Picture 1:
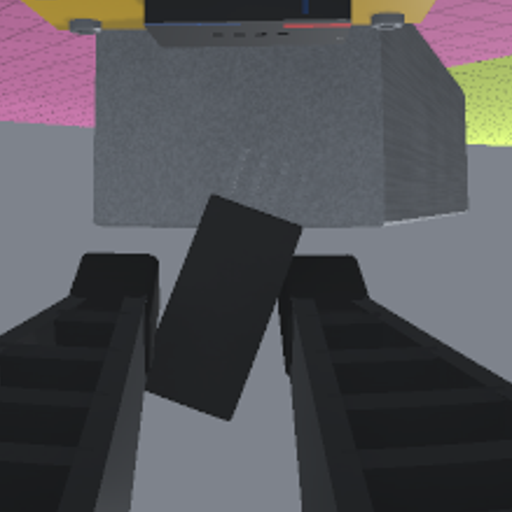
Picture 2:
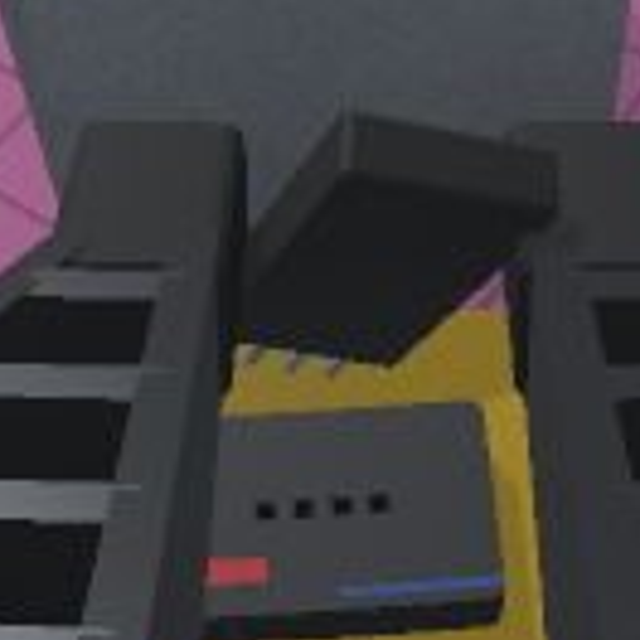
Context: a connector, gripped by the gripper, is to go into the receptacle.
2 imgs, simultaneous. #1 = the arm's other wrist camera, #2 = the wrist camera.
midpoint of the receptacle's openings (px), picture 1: [249, 34]
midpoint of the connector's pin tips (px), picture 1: [275, 159]
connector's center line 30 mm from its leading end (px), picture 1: [183, 401]
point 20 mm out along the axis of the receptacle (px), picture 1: [251, 206]
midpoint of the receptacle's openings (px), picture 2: [323, 507]
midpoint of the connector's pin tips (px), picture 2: [267, 363]
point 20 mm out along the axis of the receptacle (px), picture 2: [312, 349]
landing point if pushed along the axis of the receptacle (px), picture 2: [279, 476]
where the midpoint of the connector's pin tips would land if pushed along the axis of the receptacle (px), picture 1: [274, 38]

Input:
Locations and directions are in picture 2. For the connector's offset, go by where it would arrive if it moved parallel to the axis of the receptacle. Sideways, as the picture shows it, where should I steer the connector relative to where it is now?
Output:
Further right

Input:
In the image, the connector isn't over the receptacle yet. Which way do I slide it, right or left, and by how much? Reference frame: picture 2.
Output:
Right, 3 mm

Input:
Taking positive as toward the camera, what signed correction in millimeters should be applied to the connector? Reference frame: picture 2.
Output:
+3 mm

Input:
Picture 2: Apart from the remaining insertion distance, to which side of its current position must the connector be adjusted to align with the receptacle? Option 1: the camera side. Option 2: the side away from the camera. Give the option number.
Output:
1

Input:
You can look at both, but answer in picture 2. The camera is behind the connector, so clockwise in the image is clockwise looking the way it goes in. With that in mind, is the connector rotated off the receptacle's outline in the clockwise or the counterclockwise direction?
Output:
It's rotated off in the clockwise direction.

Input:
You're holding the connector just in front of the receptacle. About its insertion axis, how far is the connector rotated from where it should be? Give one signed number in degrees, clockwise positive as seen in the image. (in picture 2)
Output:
+4°

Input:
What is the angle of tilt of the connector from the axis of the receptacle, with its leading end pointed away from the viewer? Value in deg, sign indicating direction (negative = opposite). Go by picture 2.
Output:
14

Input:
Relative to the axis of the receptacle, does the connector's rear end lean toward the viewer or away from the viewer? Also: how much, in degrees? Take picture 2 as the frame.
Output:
toward, 14°

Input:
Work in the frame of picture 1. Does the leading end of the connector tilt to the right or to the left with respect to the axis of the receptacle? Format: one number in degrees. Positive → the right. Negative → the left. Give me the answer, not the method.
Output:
20

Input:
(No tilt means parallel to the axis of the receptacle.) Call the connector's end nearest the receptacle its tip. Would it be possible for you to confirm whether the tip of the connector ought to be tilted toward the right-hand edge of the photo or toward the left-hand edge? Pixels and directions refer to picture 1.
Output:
It ought to be tilted toward the left-hand edge.
